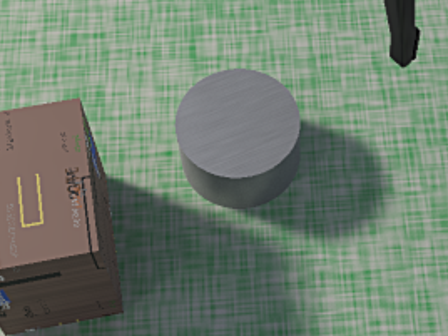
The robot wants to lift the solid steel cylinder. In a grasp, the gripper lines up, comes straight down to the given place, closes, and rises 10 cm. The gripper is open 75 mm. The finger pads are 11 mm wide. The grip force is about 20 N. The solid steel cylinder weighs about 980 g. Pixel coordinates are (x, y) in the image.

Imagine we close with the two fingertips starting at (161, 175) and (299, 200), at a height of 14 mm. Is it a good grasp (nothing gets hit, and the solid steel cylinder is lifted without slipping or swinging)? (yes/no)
no
